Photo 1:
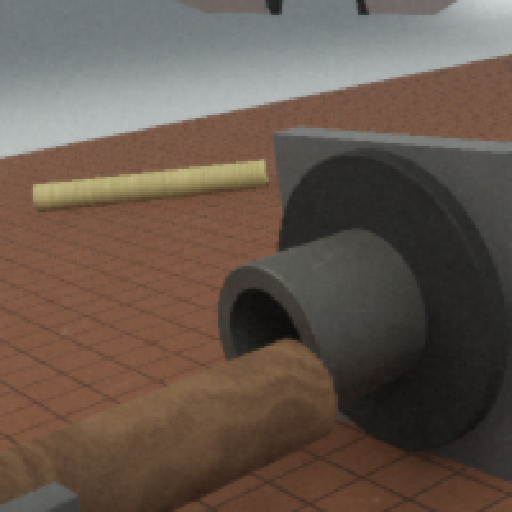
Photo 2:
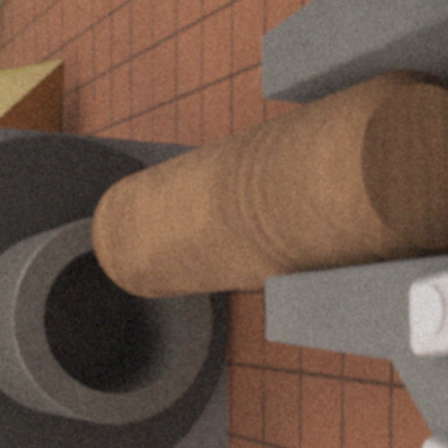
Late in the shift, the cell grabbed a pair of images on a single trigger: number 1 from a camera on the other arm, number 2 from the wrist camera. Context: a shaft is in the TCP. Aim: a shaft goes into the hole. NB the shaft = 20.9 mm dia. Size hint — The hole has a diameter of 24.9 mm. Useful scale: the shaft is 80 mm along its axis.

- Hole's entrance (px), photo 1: (266, 345)
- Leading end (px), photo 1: (308, 386)
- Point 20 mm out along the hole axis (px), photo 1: (186, 377)
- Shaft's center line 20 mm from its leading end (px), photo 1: (226, 422)
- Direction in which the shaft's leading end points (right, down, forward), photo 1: [0.73, -0.29, 0.62]
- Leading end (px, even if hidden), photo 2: (149, 236)
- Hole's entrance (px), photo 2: (118, 319)
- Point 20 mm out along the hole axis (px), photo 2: (162, 316)
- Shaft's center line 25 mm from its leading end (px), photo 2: (210, 221)
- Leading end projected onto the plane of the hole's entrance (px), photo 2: (146, 237)
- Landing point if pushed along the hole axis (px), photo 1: (313, 384)

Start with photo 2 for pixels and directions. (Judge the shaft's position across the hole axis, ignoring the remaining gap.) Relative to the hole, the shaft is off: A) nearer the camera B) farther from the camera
B

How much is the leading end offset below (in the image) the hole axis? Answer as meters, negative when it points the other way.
-0.013
